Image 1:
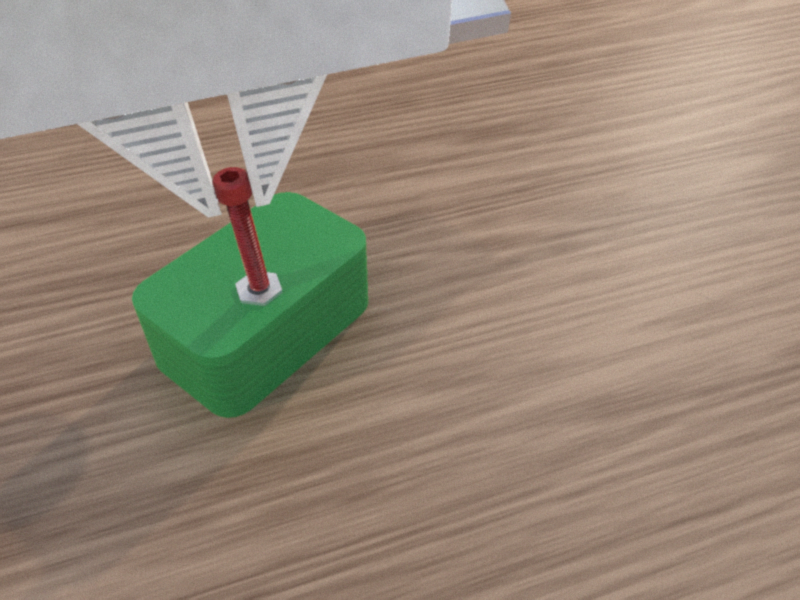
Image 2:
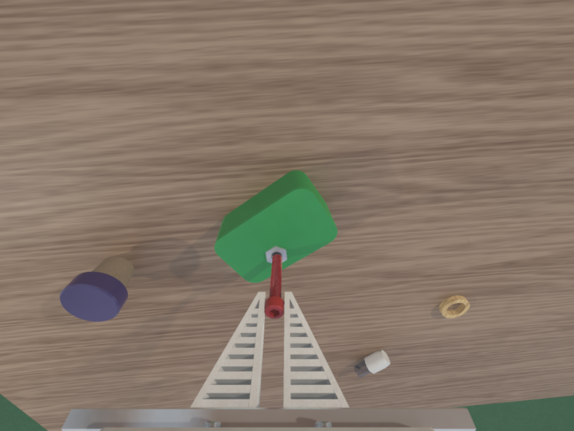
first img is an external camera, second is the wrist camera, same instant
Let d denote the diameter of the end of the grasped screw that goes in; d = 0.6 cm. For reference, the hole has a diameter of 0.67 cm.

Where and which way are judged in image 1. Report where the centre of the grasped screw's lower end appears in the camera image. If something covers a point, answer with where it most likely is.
[259, 284]
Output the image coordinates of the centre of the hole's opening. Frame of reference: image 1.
[258, 286]
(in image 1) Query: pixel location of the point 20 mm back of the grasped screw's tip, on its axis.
[245, 233]
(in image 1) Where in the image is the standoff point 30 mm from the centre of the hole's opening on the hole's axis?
[243, 206]
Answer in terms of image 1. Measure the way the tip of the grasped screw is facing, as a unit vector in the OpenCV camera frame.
[0.06, 0.67, 0.74]
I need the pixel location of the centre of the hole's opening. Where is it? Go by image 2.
[276, 256]
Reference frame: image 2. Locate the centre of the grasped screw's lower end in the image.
[277, 258]
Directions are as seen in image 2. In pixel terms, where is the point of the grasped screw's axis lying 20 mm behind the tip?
[275, 282]
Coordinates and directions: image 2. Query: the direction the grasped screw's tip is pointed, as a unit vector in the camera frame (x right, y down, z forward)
[0.00, -0.49, 0.87]
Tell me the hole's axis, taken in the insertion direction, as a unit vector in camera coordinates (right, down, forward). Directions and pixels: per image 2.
[-0.06, -0.50, 0.87]
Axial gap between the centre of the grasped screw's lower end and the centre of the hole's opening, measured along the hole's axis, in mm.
1 mm
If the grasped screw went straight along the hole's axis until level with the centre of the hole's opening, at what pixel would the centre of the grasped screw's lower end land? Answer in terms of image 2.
[277, 256]
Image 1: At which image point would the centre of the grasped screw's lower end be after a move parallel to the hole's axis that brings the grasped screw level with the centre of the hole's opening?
[260, 287]
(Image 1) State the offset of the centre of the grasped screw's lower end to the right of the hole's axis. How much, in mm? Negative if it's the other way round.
0
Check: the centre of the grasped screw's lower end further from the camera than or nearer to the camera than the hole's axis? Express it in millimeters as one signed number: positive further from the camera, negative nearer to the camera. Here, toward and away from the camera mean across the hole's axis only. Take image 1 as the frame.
0
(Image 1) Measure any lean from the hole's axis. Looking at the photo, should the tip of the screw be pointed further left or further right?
It should be pointed further left.
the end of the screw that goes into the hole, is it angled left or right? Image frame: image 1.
right
